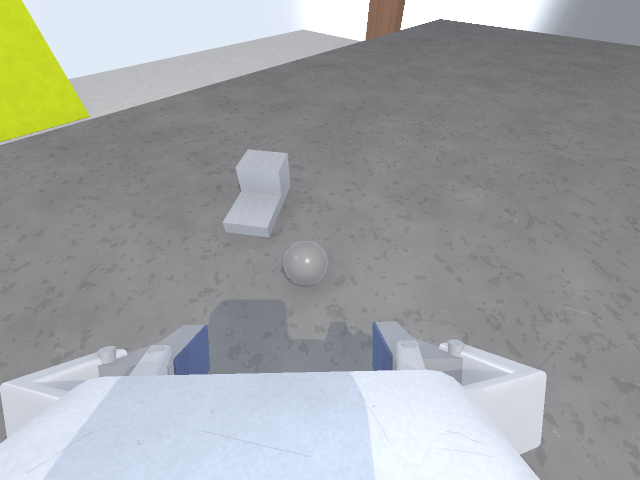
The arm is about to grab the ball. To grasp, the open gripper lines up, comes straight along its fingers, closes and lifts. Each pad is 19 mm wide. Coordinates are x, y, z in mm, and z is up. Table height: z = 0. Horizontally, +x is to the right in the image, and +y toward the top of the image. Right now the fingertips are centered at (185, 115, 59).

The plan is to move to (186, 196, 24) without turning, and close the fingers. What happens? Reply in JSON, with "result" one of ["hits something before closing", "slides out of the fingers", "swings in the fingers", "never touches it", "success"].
{"result": "success"}
